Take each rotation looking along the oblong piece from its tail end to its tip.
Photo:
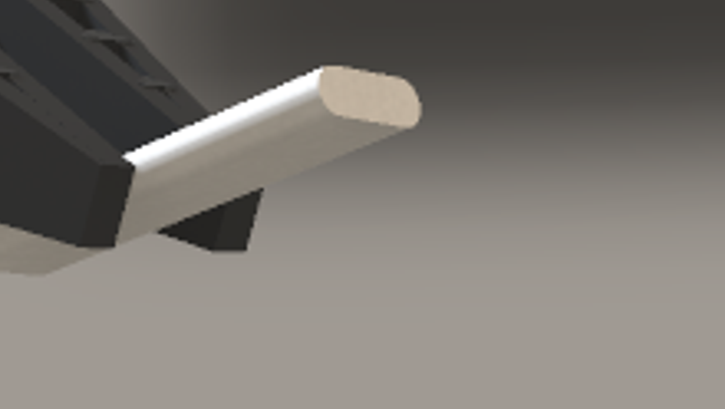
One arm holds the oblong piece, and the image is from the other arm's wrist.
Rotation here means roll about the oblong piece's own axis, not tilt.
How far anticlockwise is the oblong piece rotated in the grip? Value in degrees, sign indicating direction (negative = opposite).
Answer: 4
